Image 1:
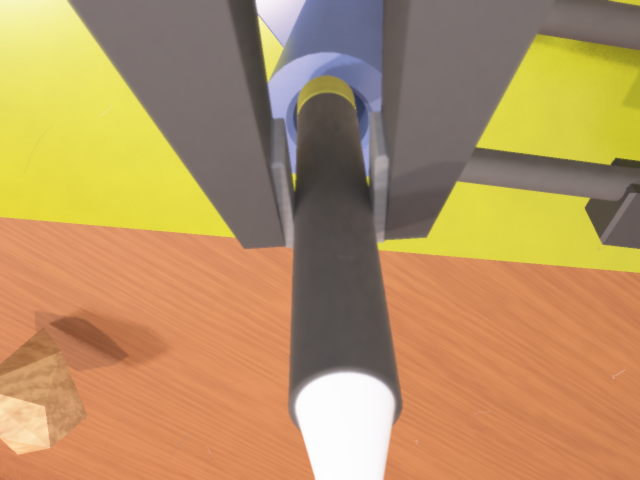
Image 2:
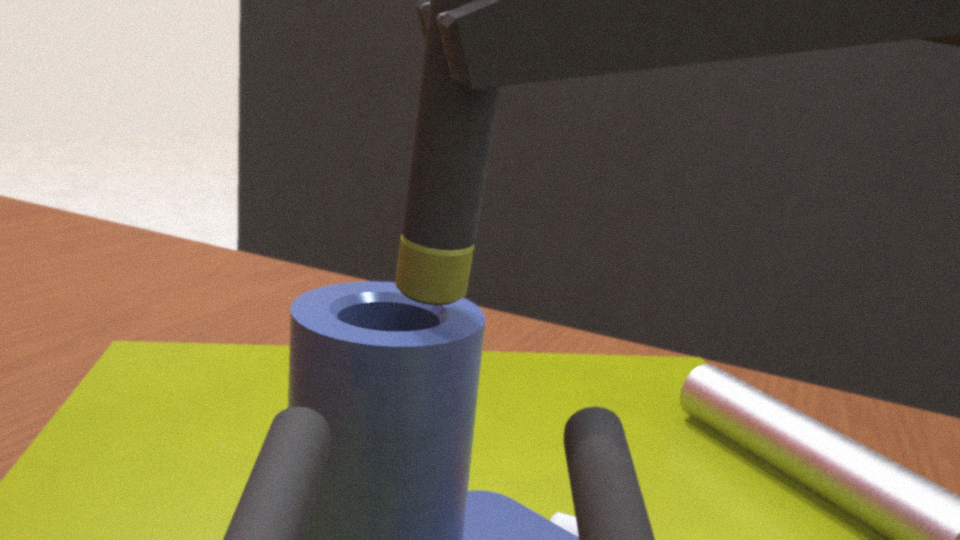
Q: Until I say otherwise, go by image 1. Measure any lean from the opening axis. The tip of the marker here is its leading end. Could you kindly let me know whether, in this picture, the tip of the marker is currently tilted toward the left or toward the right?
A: The tip is tilted toward the left.

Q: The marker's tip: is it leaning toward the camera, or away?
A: away

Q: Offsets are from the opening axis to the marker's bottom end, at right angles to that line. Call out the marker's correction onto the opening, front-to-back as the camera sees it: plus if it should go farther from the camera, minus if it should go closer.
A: +7 mm

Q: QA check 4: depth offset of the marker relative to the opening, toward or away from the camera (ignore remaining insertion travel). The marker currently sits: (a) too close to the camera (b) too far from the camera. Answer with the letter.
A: a

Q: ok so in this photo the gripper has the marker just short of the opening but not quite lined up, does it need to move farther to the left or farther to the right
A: farther to the right

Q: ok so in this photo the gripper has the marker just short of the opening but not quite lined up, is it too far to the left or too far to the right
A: too far to the left
